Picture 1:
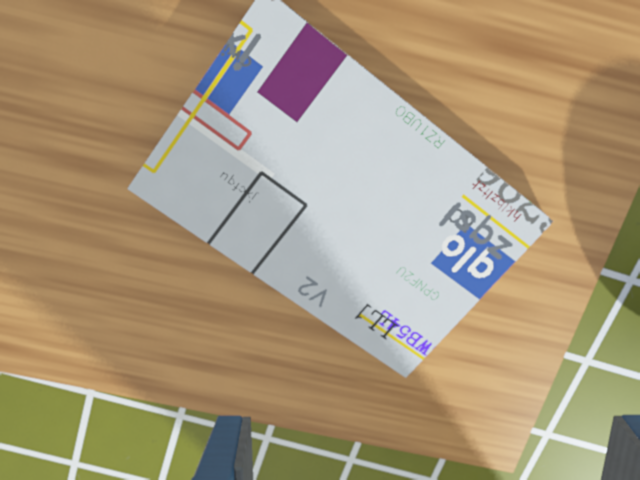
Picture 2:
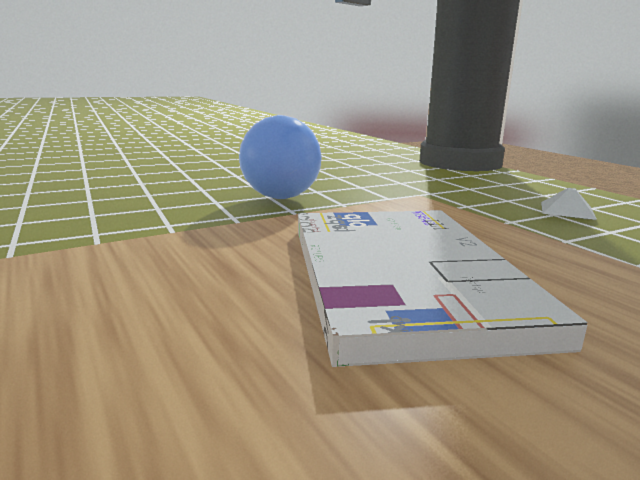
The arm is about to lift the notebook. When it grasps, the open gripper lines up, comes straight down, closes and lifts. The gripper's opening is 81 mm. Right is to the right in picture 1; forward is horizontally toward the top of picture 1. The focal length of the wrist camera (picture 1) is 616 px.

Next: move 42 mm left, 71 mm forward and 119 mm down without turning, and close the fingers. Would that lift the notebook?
No
